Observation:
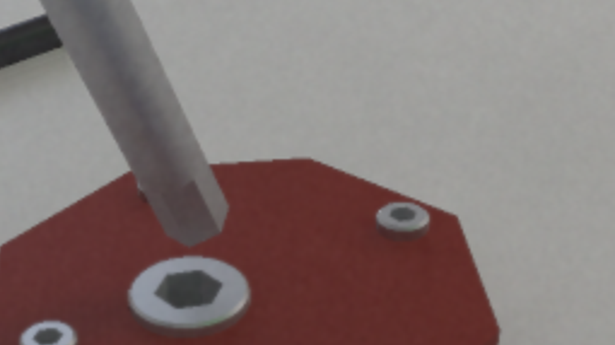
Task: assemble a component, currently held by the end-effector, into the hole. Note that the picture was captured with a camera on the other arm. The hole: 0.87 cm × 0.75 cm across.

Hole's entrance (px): [188, 289]
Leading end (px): [198, 223]
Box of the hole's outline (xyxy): [155, 270, 222, 308]
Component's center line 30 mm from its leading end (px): [101, 31]
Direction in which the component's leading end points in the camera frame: [0.33, 0.54, 0.77]
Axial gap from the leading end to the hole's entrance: 6.6 mm
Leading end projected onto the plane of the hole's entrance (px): [201, 268]
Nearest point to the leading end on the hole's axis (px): [185, 243]
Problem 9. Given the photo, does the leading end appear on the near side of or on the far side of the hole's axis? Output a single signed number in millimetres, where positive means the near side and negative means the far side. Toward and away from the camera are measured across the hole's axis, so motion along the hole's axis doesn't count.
-4.2
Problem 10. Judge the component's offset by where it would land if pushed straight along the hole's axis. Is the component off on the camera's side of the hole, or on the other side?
the other side
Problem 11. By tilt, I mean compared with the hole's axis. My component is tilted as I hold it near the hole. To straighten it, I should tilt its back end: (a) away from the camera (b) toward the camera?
a
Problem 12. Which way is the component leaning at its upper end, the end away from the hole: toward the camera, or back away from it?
Toward the camera
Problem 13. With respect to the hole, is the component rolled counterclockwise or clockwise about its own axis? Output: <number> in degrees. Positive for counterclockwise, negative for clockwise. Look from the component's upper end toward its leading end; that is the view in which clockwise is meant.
1.9
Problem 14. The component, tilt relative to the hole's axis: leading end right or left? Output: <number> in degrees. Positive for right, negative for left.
17.3
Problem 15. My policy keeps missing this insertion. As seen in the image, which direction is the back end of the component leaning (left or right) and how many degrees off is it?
Left, 17.3 degrees
